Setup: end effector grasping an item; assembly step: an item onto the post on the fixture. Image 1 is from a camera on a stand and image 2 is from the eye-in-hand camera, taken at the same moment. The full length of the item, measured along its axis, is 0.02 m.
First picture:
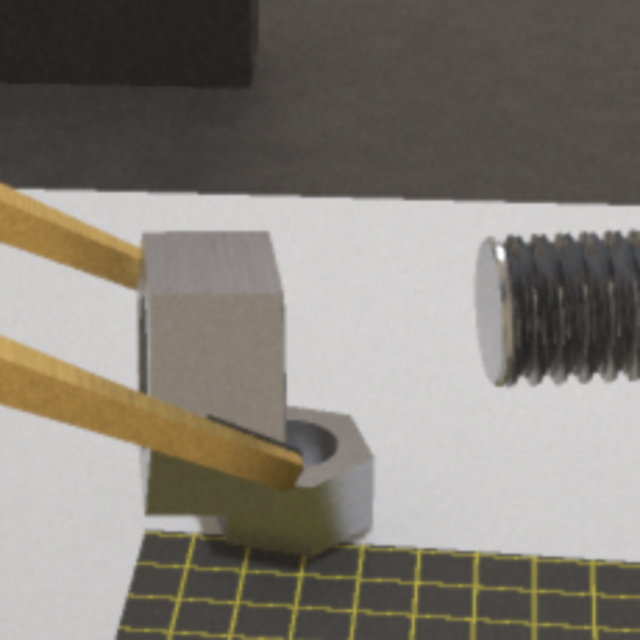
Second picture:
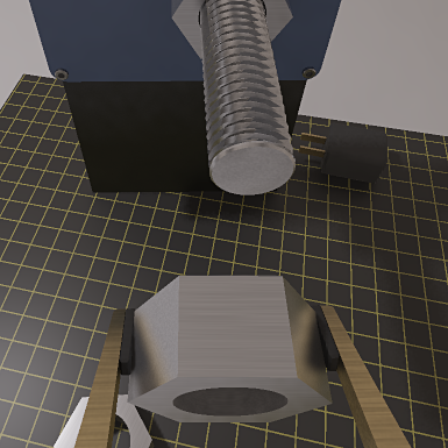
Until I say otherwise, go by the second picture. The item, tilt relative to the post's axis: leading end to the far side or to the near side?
Far side
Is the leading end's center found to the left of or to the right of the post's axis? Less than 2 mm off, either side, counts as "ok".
Left
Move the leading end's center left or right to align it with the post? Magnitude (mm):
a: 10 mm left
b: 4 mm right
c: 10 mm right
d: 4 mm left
c
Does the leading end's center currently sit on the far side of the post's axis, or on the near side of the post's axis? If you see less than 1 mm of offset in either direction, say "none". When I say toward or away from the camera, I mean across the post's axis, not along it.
Far side
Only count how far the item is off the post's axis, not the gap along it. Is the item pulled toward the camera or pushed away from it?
pushed
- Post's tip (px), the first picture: (488, 311)
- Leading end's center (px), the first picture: (272, 371)
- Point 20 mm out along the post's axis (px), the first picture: (358, 317)
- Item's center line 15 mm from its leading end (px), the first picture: (177, 372)
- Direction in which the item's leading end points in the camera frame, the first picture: [1.00, 0.00, 0.05]
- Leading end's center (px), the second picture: (224, 310)
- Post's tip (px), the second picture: (252, 172)
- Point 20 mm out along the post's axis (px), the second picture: (261, 239)
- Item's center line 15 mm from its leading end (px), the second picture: (228, 376)
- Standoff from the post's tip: 32 mm
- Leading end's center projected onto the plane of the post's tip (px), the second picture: (217, 199)
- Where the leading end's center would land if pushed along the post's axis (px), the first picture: (475, 362)
